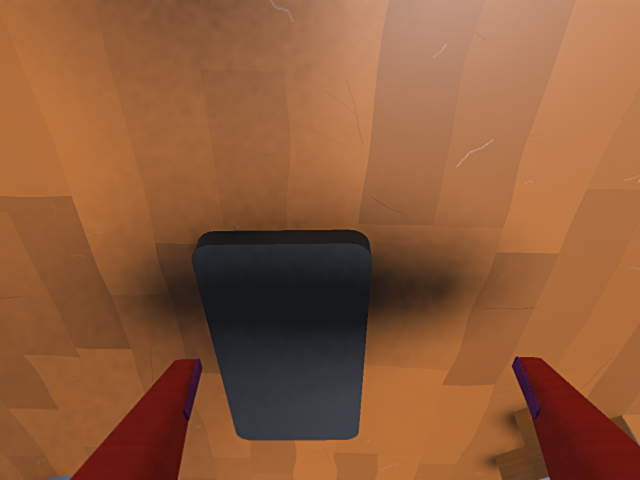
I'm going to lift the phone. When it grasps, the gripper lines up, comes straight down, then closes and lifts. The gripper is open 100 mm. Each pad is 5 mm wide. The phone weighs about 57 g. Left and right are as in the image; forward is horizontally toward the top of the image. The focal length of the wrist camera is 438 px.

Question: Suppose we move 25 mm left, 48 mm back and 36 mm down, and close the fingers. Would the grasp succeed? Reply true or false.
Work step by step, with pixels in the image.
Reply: Open fingertips: (180, 362) and (400, 360)
Their height above the table: 5 mm
Way in: clear.
The fingers overlap it by 3 mm from their tips.
Width at the pads: 64 mm
Once gripped, the pads press on it head-on.
Weight: about 57 g
Center of mass: (291, 355), 3 mm horizontally from the middle of where it's gripped
The pads can hold that.
Answer: true

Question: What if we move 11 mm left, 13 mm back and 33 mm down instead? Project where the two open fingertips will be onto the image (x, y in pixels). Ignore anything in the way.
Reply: (198, 314) and (448, 312)

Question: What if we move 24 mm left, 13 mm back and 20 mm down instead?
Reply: (154, 338) and (419, 337)
